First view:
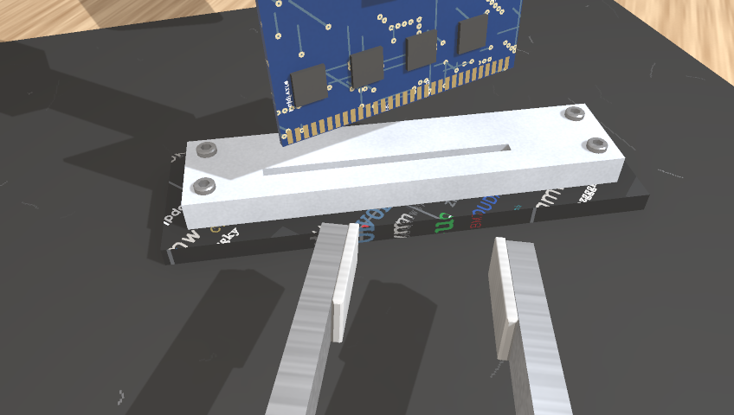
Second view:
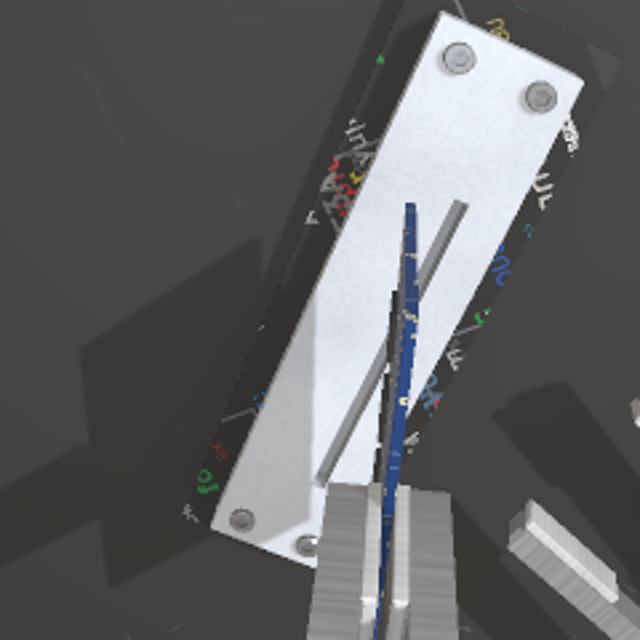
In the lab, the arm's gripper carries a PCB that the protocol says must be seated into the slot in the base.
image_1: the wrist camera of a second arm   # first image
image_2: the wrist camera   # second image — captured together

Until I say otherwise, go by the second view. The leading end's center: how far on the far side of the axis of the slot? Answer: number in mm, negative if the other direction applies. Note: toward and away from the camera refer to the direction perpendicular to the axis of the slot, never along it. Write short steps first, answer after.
The second view: leading end at (391, 383), slot at (384, 355)
The first view: leading end at (404, 103), slot at (388, 159)
Let g be the gap along the axis, d the offset away from the second view's camera, and s the offset to the right in the second view
s ≈ 1.6 mm
In the second view it looks 4.7 mm out along the axis: 0.44 g + 0.9 d - 0.01 s = 4.7
In the first view it looks 13.6 mm out along the axis: 0.79 g - 0.34 d - 0.52 s = 13.6
Solving: g = 17.0 mm, d = -3.0 mm
Final answer: -3.0
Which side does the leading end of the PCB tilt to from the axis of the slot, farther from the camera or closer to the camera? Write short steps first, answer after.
If it were straight, the PCB would be seen about 28° from end-on
It's seen about 30° from end-on
Its tail end leans 30 - 28 = 2° farther from the camera, so its leading end points closer to the camera
Final answer: closer
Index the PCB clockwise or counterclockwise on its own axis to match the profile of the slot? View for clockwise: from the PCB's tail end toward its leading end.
clockwise
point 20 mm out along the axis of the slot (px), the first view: (390, 93)
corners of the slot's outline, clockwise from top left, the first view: (262, 168), (508, 143), (511, 150), (263, 175)
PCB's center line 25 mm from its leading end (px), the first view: (404, 6)
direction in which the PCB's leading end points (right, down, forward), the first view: [0.04, 0.72, 0.69]
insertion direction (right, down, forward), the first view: [0.01, 0.74, 0.68]
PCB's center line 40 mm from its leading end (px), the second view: (384, 535)
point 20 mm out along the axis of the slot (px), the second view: (381, 408)
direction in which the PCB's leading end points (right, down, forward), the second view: [0.11, -0.56, 0.82]
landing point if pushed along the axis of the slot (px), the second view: (393, 340)
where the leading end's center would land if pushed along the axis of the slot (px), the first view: (402, 158)
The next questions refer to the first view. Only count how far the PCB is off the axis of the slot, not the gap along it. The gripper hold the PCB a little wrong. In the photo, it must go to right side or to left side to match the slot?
Left side
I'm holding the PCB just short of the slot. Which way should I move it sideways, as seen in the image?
Left.
